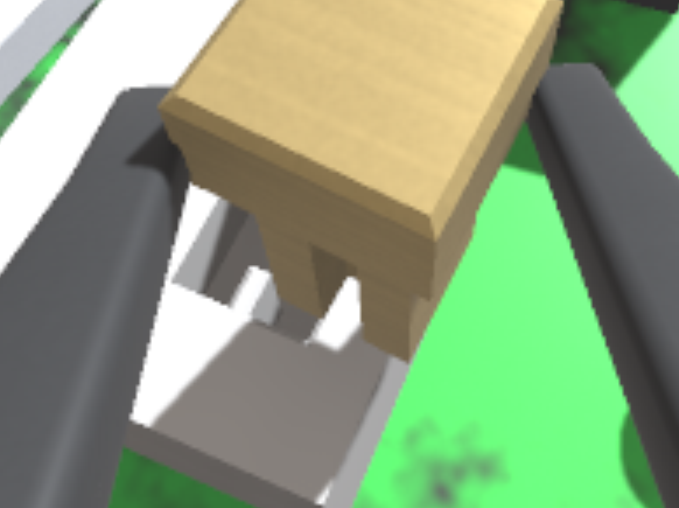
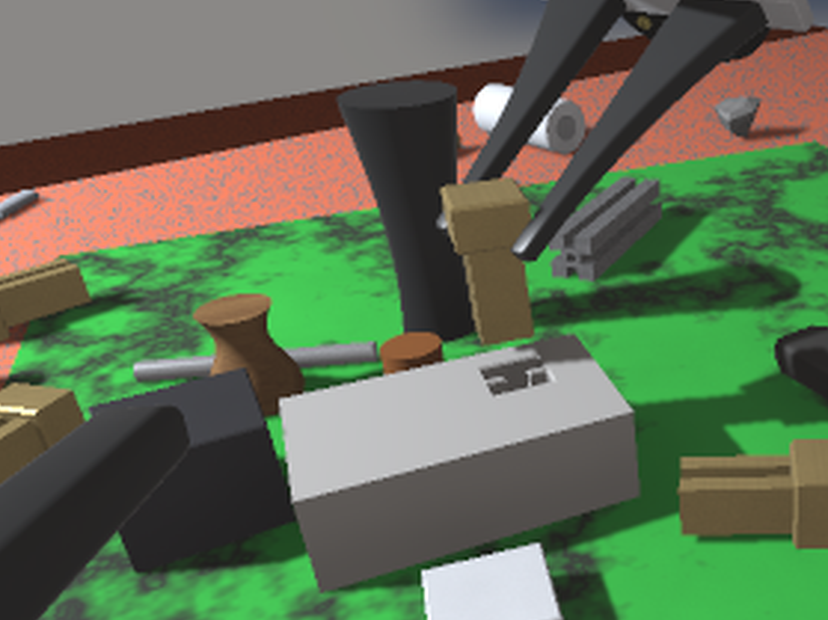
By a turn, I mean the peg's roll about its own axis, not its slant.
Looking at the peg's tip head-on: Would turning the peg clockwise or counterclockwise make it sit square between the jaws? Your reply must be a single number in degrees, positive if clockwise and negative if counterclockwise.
+31
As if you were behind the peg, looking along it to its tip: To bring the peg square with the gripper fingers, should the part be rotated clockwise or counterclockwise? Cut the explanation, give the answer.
counterclockwise
